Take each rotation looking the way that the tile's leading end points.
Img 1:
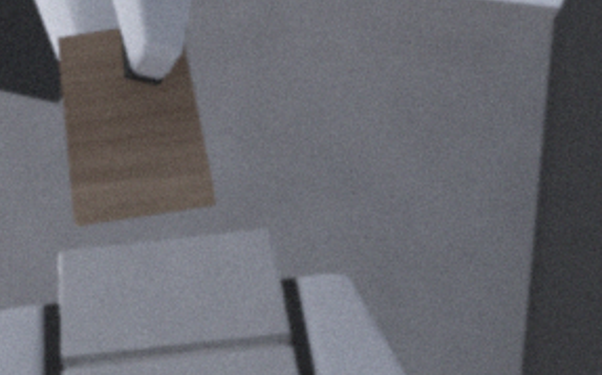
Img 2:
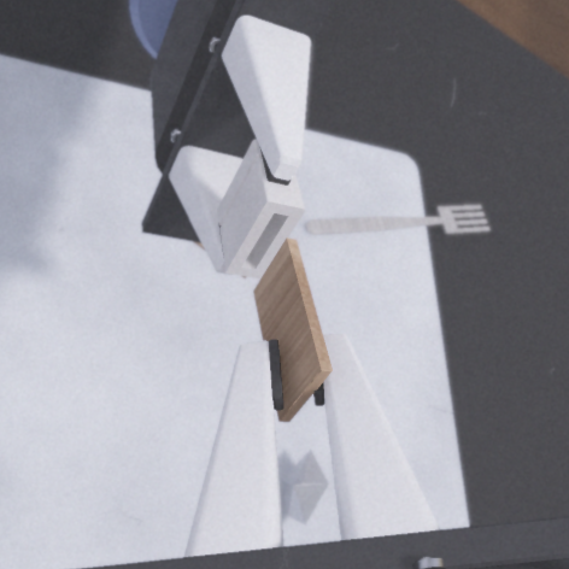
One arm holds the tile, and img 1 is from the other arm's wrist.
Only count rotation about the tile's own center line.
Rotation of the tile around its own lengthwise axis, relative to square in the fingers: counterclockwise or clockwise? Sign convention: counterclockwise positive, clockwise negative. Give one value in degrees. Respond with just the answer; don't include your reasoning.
-30
